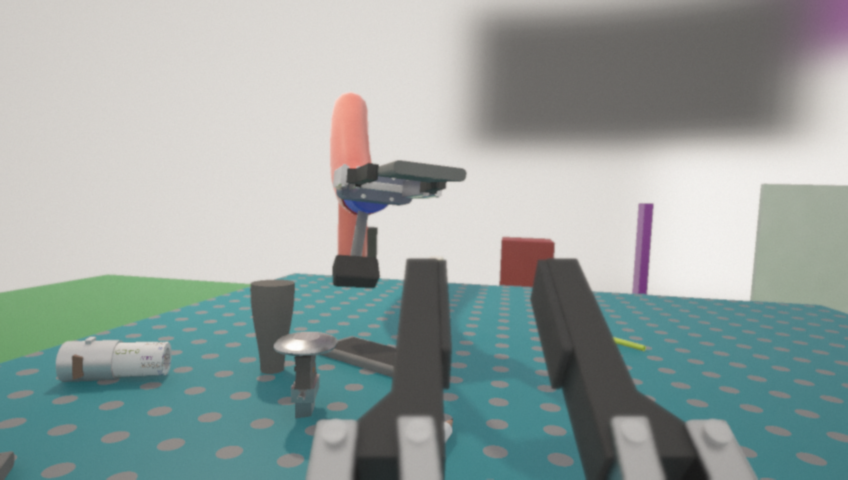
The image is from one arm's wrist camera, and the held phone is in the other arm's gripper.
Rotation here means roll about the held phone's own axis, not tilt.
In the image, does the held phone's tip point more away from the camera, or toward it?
Toward
